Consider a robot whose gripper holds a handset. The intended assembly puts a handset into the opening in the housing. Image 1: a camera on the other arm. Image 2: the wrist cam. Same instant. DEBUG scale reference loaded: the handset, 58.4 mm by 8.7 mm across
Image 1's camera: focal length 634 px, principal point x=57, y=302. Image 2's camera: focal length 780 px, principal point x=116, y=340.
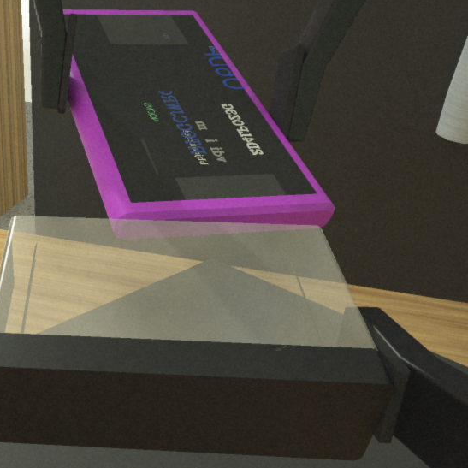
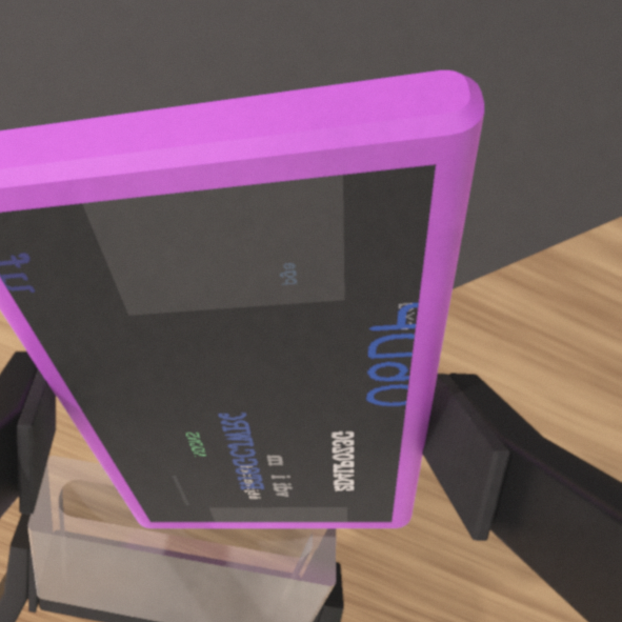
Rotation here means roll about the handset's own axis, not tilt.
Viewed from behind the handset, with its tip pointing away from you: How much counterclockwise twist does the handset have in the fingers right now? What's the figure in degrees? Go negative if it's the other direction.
-1.1
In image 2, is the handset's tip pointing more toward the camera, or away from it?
away
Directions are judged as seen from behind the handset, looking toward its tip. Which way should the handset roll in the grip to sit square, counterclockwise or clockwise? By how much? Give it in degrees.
counterclockwise, 1.1°
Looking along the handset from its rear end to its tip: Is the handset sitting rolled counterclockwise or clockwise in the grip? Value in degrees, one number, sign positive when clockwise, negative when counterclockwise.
1.1
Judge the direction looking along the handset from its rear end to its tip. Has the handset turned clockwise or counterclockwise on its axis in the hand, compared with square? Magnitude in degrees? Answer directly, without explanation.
clockwise, 1.1°
